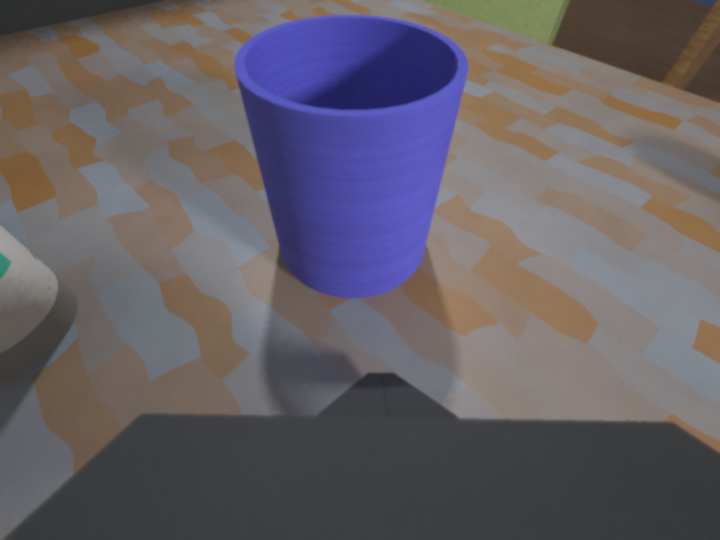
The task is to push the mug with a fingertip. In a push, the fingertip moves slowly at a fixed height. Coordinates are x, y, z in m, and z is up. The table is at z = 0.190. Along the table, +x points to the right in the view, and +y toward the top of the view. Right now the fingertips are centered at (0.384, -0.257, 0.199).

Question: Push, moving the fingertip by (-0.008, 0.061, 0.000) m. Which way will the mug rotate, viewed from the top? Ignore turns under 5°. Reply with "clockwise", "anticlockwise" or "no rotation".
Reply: no rotation

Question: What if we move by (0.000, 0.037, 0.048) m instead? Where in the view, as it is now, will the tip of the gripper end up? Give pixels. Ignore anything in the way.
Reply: (385, 237)

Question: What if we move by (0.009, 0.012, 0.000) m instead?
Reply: (400, 355)

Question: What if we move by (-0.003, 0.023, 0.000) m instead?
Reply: (371, 332)

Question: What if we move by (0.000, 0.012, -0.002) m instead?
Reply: (379, 357)

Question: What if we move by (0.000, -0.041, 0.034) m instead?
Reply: (394, 492)
